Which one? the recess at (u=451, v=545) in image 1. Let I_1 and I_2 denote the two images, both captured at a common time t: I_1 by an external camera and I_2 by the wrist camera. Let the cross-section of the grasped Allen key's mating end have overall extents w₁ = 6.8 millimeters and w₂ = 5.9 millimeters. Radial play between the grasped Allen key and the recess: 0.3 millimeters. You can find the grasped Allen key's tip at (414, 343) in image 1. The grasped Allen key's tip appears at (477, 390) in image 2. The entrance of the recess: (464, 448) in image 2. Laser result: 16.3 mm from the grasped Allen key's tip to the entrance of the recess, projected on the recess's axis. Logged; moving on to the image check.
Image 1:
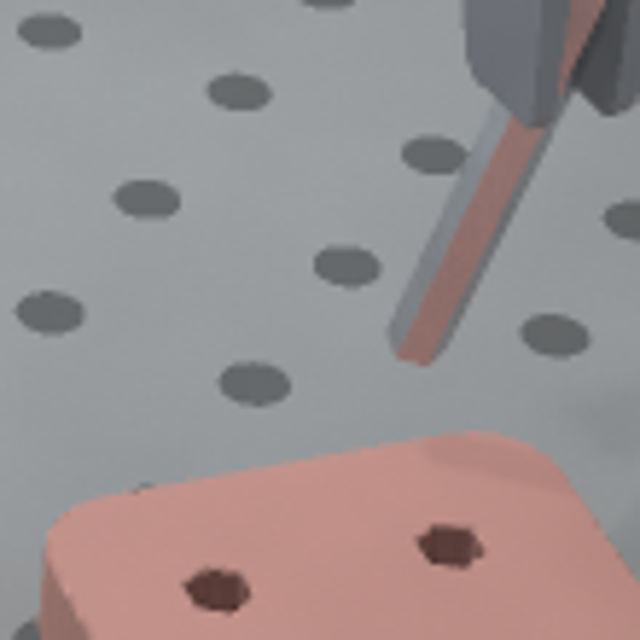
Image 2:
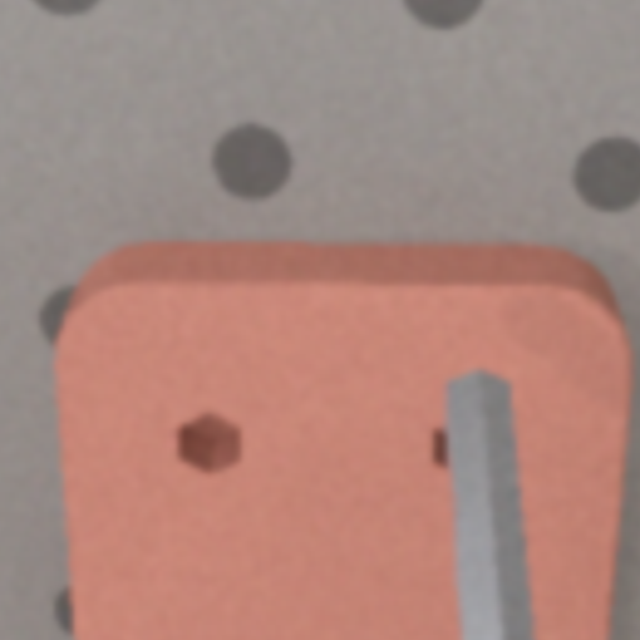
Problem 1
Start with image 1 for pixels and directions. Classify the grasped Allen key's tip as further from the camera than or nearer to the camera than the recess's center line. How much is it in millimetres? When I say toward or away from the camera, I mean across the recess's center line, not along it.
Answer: Further, 12.9 mm
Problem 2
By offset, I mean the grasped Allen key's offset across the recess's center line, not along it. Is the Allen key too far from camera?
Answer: Yes
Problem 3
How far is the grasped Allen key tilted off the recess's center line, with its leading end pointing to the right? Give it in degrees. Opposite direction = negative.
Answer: -10
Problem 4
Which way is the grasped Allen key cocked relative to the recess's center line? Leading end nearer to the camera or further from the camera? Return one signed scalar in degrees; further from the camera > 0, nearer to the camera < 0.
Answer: 16
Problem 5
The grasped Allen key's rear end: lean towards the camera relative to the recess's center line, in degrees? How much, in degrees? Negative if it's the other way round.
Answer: 16
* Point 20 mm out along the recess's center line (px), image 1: (477, 398)
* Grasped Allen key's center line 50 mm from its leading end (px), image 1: (554, 54)
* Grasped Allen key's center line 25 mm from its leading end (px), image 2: (494, 601)
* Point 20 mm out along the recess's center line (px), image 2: (474, 547)
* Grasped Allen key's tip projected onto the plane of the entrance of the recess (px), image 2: (468, 319)
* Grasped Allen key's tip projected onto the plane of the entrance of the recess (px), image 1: (395, 461)
